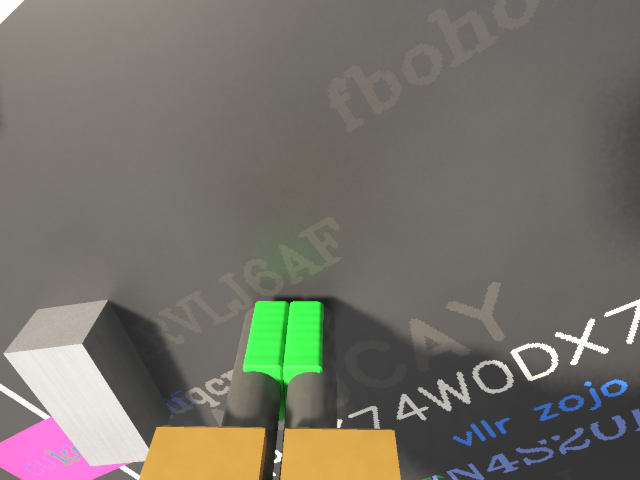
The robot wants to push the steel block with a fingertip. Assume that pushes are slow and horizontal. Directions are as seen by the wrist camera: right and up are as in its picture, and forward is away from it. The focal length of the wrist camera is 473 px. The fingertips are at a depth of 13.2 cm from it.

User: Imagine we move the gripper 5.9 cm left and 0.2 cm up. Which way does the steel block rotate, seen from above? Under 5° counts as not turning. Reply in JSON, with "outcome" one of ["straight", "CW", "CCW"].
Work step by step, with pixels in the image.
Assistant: The push goes from (290, 327) to (78, 320).
In the image, it goes mostly left.
The center of mass is at (98, 387). Projected to the push's height, it's at (103, 378).
The push's line passes above the center of mass.
Pushing left, above the center of mass, turns it counterclockwise.
Answer: {"outcome": "CCW"}
